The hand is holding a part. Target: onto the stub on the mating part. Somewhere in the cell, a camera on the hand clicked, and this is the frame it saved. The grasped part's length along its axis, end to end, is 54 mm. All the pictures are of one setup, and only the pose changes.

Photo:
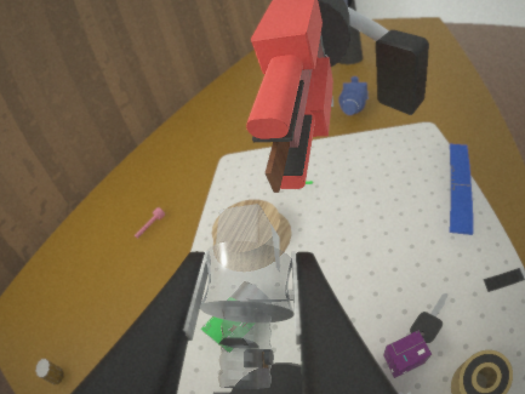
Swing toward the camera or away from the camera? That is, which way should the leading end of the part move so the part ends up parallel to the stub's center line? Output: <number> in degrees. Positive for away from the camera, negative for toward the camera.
-5
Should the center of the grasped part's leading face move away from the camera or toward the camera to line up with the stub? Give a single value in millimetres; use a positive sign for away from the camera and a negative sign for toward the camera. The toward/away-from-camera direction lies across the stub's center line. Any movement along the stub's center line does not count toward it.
5.9
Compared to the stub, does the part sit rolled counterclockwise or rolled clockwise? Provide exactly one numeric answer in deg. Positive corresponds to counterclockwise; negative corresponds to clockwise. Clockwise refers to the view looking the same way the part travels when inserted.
1
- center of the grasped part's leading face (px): [251, 224]
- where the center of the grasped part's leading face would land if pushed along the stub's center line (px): [265, 173]

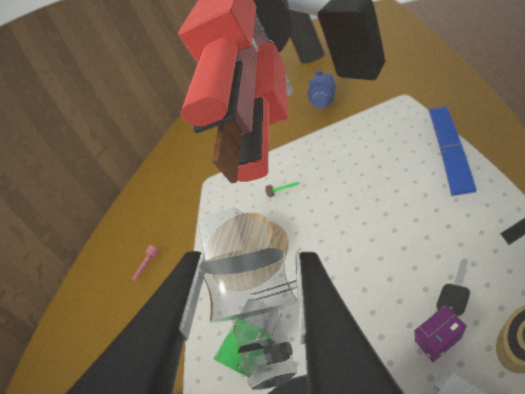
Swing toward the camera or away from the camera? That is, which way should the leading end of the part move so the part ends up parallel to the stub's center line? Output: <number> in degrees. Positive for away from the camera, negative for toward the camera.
6
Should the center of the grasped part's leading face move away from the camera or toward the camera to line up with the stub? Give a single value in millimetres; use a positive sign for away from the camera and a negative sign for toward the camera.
-7.3
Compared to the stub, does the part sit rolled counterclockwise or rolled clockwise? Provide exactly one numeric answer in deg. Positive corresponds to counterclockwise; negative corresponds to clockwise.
1
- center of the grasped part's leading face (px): [233, 223]
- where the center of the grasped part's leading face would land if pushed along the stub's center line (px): [236, 185]

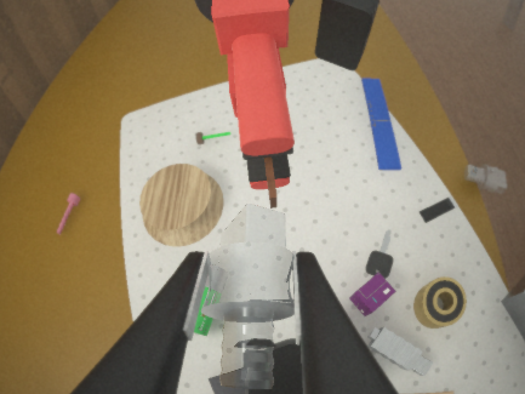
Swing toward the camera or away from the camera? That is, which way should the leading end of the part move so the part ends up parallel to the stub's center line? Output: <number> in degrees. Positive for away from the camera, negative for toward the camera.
-18
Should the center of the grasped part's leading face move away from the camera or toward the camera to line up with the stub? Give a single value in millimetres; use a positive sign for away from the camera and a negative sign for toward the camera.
-1.7
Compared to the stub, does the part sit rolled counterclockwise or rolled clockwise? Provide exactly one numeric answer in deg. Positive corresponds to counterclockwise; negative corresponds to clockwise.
-30
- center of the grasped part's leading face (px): [251, 224]
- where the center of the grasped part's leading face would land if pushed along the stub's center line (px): [249, 207]

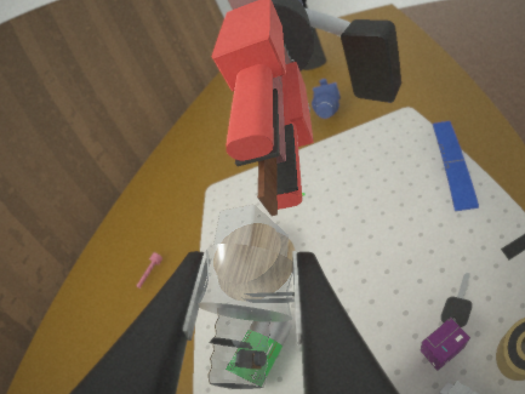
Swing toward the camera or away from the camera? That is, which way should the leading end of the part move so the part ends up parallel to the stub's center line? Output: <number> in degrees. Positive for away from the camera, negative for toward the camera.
3
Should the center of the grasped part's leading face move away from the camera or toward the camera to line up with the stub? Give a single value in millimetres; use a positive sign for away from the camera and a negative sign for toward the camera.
0.6
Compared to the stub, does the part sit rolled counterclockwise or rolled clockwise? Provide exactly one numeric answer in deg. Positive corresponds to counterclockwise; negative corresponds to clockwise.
7
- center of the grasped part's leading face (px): [256, 223]
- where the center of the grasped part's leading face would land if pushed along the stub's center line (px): [256, 205]

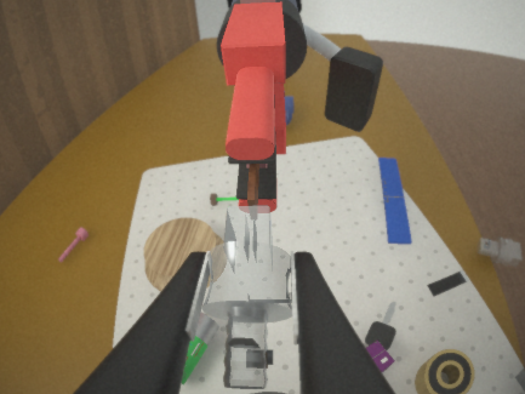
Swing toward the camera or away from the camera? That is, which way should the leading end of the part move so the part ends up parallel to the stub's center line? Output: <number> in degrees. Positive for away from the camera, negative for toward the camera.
0
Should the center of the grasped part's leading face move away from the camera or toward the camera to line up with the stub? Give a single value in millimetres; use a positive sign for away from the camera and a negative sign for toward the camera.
0.0
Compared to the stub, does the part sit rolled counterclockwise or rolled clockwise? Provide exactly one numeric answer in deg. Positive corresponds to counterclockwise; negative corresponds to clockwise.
0
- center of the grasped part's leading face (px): [251, 224]
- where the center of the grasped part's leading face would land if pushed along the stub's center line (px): [252, 210]
